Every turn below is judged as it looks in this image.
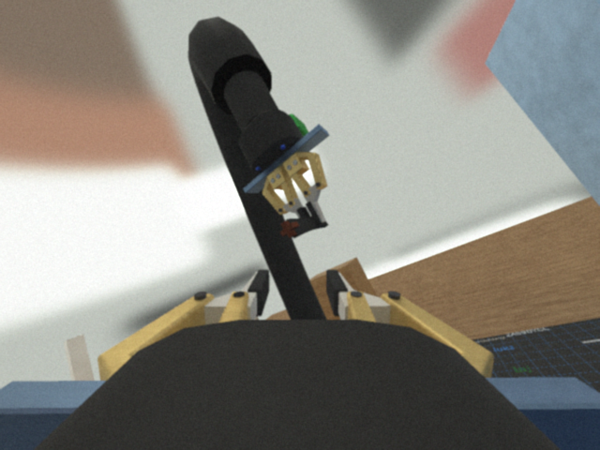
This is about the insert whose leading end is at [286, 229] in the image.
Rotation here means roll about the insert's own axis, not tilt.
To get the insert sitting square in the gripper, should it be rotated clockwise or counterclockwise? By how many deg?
Clockwise, 7 degrees
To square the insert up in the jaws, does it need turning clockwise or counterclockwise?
Clockwise
